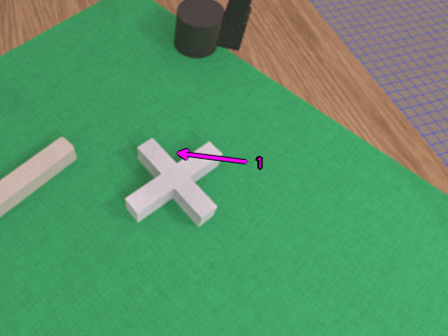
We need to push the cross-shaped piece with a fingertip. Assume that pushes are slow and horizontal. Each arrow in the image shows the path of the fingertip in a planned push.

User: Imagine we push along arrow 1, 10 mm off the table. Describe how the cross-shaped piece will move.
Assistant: It slides, and turns counterclockwise by about 35° (seen from above).
